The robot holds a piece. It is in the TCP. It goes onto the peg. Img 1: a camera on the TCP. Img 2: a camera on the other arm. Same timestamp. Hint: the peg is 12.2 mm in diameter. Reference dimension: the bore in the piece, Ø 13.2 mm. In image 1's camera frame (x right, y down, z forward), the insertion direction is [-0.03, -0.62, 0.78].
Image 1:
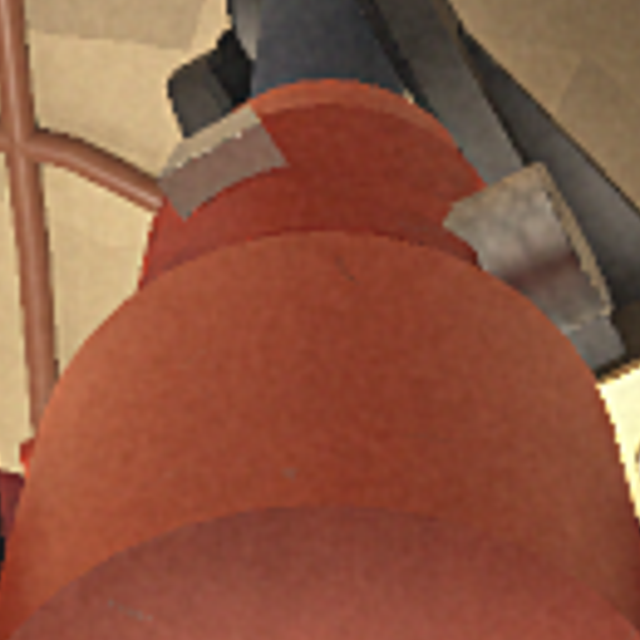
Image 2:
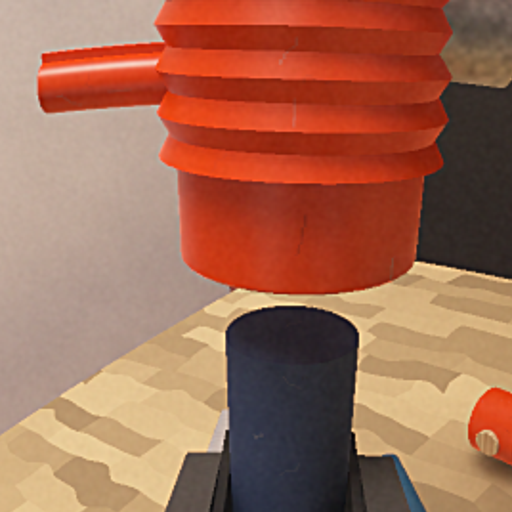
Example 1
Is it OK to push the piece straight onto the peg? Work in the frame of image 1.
Yes. It's lined up and straight, so guide it straight on.
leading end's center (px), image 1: (328, 220)
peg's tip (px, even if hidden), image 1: (327, 181)
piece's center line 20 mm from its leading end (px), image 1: (327, 356)
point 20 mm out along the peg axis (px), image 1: (325, 303)
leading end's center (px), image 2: (298, 250)
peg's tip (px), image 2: (292, 332)
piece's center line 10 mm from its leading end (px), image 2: (301, 139)
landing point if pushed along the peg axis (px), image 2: (296, 331)
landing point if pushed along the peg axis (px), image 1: (328, 176)
